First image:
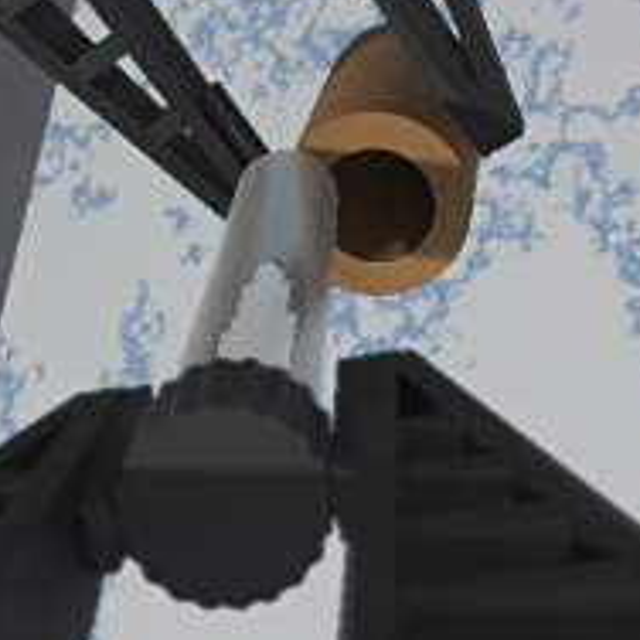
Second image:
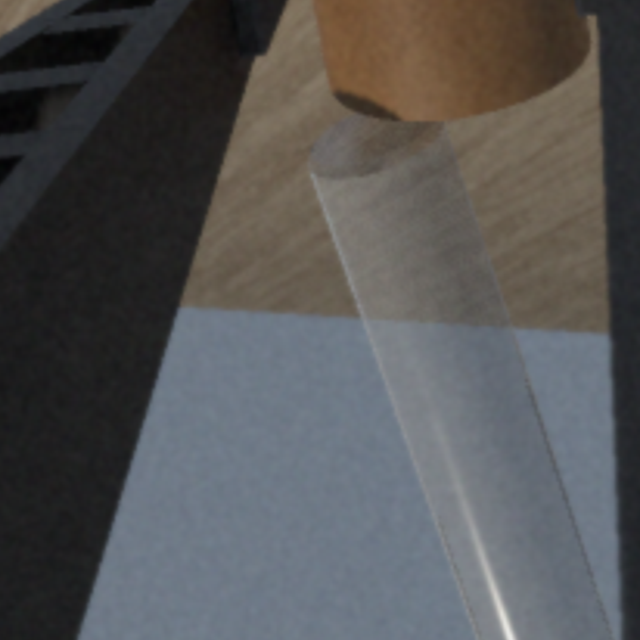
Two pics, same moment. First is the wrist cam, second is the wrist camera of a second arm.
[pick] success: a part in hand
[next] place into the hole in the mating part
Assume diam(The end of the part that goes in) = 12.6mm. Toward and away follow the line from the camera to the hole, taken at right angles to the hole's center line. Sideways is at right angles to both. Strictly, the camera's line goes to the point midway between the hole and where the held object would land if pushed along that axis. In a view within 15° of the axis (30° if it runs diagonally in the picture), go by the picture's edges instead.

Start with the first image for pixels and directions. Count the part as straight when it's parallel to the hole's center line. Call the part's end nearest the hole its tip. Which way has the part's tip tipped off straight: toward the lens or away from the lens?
Away from the lens, by 7.9°.

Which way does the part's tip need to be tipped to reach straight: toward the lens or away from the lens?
Toward the lens, by 7.9°.

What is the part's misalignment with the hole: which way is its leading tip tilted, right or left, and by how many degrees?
Left, 3.1 degrees

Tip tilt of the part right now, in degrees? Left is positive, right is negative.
+3.1°
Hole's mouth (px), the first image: (375, 206)
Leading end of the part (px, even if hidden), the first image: (287, 197)
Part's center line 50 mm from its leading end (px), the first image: (265, 305)
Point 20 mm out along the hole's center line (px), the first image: (359, 262)
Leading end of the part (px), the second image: (372, 132)
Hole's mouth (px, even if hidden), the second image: (459, 58)
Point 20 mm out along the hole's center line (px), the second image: (491, 247)
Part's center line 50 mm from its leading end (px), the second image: (530, 590)
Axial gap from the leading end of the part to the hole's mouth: 2.6 mm
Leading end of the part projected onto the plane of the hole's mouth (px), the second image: (367, 105)
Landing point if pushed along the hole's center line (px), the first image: (290, 191)
